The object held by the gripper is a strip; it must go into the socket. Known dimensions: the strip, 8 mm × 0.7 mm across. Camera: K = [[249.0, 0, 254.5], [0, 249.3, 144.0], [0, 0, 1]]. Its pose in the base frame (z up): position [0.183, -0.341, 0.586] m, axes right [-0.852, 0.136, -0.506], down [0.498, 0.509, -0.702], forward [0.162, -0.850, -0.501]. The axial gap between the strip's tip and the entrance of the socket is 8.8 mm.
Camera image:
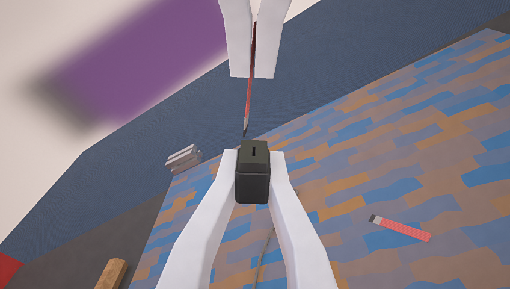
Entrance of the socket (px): [253, 150]
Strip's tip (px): [245, 133]
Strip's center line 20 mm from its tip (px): [249, 93]
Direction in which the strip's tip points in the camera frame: [-0.11, 0.85, 0.51]
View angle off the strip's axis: 62 degrees
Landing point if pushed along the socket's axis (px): [244, 149]

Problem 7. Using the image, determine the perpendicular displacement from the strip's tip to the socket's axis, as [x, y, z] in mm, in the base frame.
[-3.6, 1.6, -2.3]

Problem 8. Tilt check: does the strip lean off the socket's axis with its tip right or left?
Left

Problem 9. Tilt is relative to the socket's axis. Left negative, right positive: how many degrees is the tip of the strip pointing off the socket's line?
-4°

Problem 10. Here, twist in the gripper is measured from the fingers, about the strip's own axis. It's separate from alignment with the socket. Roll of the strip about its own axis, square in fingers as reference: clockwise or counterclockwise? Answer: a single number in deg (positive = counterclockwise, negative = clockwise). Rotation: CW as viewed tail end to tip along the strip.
-8

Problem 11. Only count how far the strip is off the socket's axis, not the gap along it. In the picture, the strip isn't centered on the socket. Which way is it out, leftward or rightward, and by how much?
Leftward, 4.5 mm

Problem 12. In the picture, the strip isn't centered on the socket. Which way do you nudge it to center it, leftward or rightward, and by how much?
Rightward, 4.5 mm

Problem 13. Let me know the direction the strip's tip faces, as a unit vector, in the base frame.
[0.60, -0.01, -0.80]

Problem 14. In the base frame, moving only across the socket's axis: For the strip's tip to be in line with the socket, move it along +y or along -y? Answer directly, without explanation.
+y
